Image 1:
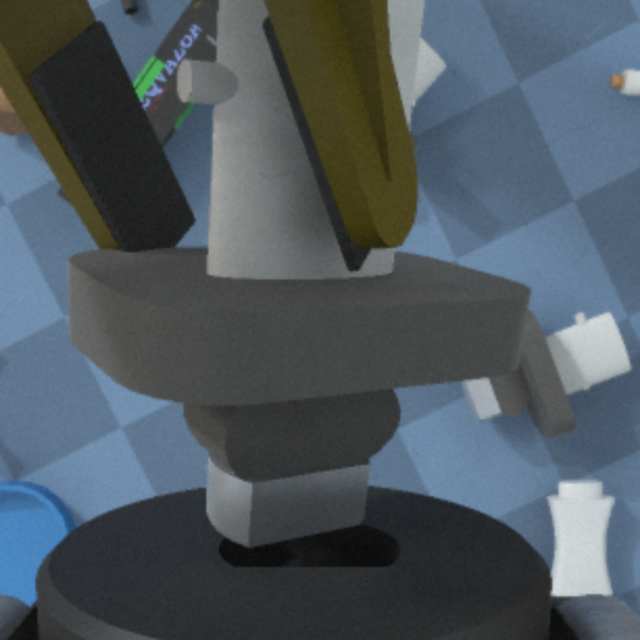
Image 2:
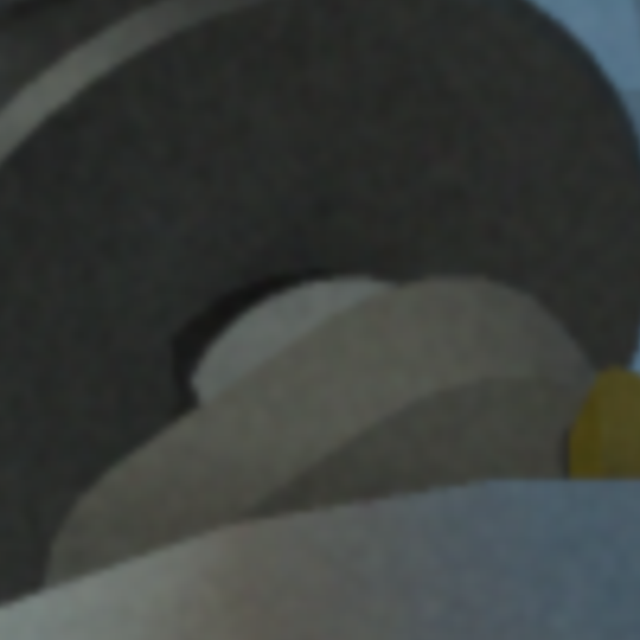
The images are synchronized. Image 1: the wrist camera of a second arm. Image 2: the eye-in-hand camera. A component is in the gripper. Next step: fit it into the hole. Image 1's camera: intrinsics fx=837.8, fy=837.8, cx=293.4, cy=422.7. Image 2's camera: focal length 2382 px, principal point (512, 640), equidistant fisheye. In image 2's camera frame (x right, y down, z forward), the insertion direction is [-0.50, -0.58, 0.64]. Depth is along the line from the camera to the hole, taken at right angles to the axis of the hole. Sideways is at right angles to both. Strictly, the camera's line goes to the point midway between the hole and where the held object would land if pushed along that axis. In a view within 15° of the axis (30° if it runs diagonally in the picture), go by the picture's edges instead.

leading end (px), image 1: (284, 516)
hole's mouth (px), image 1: (309, 546)
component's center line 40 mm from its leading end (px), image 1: (308, 235)
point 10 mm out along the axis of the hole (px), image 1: (310, 478)
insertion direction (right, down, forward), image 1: [0.00, 0.98, 0.20]
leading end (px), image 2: (320, 392)
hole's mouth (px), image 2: (273, 415)
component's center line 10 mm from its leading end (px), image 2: (361, 475)
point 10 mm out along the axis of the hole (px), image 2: (331, 483)
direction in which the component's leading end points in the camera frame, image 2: [-0.36, -0.68, 0.64]
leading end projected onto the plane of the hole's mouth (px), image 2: (299, 369)
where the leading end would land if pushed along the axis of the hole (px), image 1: (284, 540)

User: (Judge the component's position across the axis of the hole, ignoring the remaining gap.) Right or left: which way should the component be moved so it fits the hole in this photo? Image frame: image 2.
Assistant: left

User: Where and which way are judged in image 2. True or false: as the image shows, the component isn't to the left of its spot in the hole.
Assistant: True

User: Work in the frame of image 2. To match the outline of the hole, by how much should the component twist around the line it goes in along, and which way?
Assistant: Clockwise, 31°.

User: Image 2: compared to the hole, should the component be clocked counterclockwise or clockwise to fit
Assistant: clockwise

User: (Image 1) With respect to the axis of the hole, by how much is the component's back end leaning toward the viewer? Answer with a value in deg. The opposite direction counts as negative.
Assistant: 9
